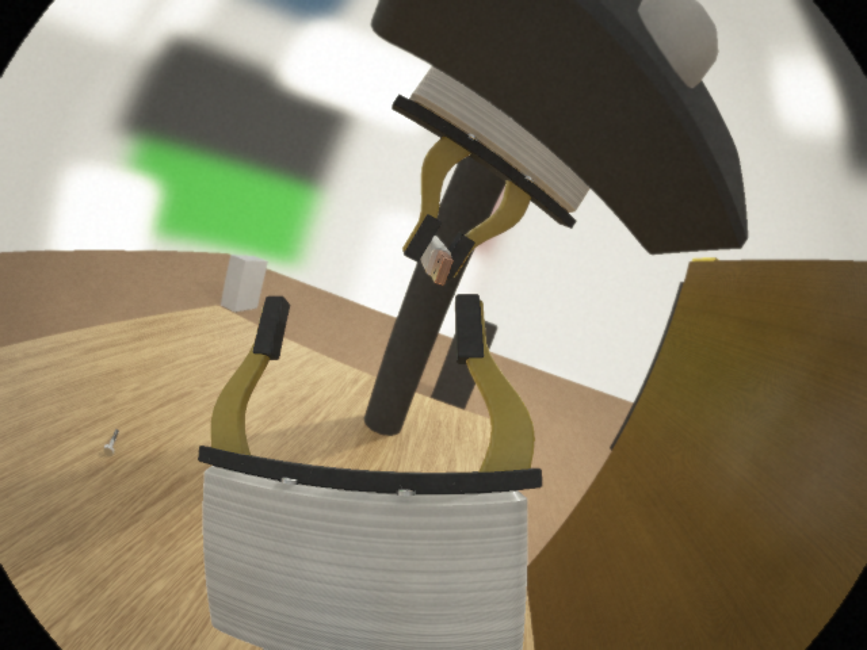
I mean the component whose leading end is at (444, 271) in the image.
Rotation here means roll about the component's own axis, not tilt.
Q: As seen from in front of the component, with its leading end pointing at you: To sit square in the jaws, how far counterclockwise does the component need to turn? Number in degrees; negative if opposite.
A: -12

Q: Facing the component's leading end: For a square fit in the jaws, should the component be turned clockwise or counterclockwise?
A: Clockwise

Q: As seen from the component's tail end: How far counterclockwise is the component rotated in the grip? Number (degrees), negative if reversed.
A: -12

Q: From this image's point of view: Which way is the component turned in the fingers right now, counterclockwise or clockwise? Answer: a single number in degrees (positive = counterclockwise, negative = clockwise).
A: 12
